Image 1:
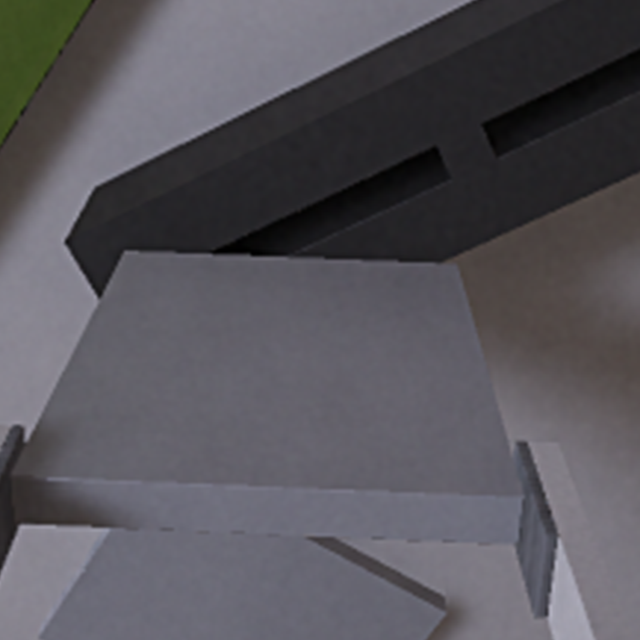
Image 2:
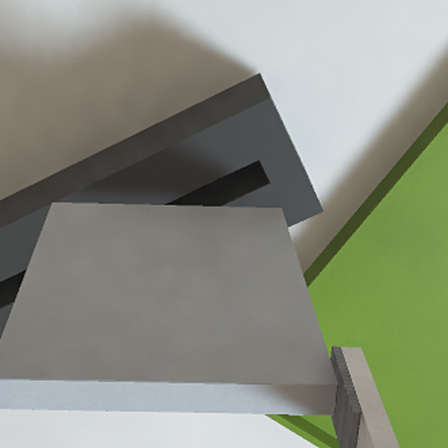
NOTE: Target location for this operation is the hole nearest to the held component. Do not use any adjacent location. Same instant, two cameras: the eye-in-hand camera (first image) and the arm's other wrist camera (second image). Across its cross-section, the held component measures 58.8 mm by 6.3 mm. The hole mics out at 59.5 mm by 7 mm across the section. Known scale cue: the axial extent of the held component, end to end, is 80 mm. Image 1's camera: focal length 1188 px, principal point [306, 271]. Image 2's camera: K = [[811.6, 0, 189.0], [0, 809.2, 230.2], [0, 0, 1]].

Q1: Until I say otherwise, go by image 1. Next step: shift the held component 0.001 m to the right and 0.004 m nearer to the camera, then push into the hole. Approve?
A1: Not yet. Roll the held component 29° anticlockwise, as seen from its back end. Then make that move, and push it straight in.
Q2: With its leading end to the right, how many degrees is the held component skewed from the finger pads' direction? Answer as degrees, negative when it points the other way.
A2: 1
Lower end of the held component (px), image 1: [290, 273]
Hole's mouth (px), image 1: [296, 232]
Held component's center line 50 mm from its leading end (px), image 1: [277, 397]
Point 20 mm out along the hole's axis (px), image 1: [295, 272]
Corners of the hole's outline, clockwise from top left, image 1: [146, 283], [436, 146], [452, 179], [164, 313]
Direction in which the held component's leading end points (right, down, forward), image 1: [0.02, -0.34, 0.94]
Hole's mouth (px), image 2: [164, 218]
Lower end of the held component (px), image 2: [167, 216]
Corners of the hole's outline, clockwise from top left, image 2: [62, 252], [258, 160], [269, 182], [75, 273]
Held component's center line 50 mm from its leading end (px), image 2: [164, 311]
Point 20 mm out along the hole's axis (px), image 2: [161, 247]
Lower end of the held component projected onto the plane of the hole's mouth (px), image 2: [168, 203]
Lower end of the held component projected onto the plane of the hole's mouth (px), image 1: [291, 254]
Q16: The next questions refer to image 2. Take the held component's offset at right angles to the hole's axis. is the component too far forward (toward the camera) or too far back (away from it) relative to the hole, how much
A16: too far forward, 4 mm
